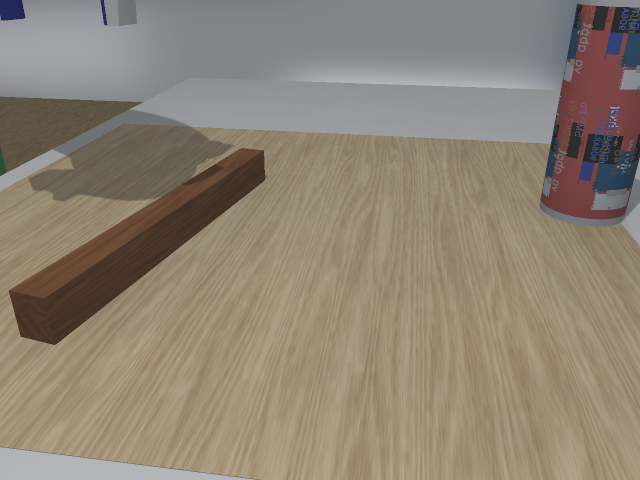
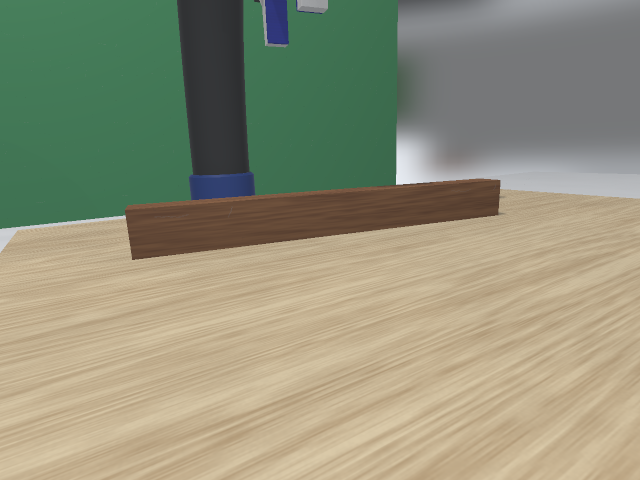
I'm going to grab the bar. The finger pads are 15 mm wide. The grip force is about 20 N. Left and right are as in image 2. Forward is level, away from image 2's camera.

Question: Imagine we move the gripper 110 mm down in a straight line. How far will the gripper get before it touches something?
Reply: About 98 mm
